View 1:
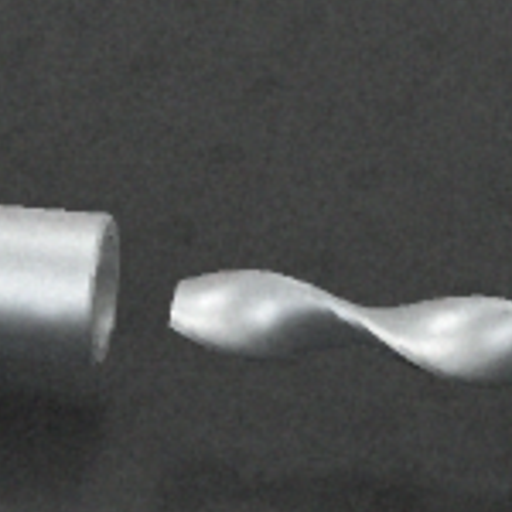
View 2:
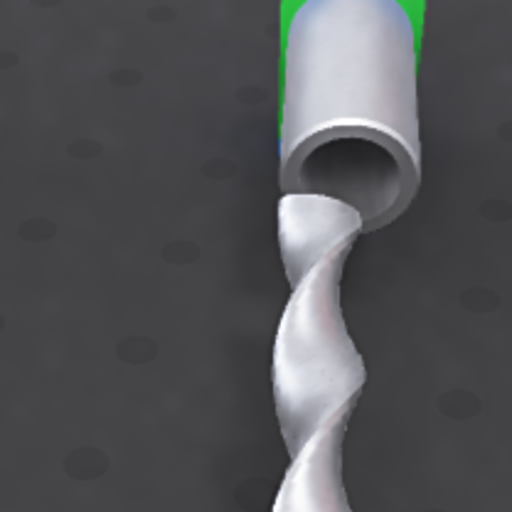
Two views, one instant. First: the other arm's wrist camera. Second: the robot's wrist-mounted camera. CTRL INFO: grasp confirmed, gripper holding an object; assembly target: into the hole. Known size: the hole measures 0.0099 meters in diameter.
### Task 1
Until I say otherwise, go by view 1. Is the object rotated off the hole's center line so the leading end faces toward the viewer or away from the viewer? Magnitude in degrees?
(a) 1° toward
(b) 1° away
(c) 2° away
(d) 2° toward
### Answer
d
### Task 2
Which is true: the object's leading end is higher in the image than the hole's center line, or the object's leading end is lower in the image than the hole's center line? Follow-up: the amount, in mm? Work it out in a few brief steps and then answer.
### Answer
Leading end at (175, 305), hole at (106, 291)
Gap along the axis ≈ 6.7 mm
Pushed straight in, it lands at (99, 299)
Its miss has a component of 8.5 px toward the bottom of the picture
Scale that way ≈ 11.37 px/mm
Offset = 8.5 / 11.37 = 0.7 mm
Final answer: lower, 0.7 mm
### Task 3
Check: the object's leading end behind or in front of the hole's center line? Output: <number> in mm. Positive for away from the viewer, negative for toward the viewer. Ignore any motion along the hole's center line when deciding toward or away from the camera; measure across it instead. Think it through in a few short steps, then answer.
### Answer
View 1: leading end at (175, 305), hole at (106, 291)
View 2: leading end at (320, 210), hole at (349, 180)
Let g be the gap along the axis, d the offset away from view 1's camera, and s the offset downward in view 1
s ≈ 0.7 mm
In view 1 it looks 6.1 mm out along the axis: 0.98 g + 0.18 d = 6.1
In view 2 it looks -2.7 mm across the axis (right is positive): 0.75 d - 0.67 s = -2.7
Solving: g = 6.8 mm, d = -3.0 mm
Final answer: -3.0
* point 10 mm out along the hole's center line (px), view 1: (217, 301)
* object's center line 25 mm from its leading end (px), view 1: (467, 340)
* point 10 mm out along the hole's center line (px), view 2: (349, 244)
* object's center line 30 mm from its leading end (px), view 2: (318, 455)
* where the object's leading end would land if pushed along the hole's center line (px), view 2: (321, 168)
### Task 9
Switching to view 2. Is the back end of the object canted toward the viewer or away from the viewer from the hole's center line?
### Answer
away
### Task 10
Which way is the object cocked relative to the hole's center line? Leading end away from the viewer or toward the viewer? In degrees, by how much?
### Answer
toward, 3°
